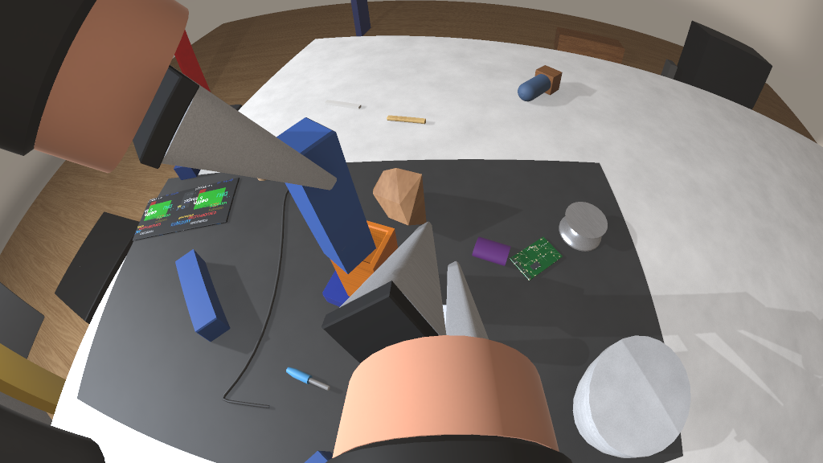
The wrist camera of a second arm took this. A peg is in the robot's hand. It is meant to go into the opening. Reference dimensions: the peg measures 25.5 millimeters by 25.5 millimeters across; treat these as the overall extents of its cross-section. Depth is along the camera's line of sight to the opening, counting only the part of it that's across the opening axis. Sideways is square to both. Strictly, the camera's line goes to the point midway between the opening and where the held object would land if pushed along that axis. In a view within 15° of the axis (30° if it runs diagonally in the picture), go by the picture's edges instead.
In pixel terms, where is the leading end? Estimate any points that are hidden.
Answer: (350, 251)
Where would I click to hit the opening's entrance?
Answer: (361, 241)
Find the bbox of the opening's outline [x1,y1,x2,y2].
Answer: [335, 221, 386, 262]
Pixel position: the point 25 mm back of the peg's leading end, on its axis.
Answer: (339, 229)
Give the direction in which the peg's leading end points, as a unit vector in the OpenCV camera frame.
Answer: [0.11, 0.60, 0.79]
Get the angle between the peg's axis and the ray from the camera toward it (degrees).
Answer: 38
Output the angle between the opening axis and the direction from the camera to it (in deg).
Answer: 38
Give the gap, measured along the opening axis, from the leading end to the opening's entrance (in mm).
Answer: 2.7
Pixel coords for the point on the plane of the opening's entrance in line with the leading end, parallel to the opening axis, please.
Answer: (351, 254)
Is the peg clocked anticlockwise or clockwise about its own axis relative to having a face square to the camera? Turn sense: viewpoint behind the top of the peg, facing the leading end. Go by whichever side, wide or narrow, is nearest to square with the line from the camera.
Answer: Anticlockwise
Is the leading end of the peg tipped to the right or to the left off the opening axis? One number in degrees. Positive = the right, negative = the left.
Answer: 3
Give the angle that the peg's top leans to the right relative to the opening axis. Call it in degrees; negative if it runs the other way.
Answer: -3
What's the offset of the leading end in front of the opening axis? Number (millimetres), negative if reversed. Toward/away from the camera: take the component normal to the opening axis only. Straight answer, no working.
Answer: 7.6
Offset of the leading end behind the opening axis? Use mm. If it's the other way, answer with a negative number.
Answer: -7.6
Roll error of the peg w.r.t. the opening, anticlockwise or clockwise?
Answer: Clockwise
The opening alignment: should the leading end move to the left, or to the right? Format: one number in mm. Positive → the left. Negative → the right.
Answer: -9.5
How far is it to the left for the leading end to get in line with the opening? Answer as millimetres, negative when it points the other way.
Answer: -9.5
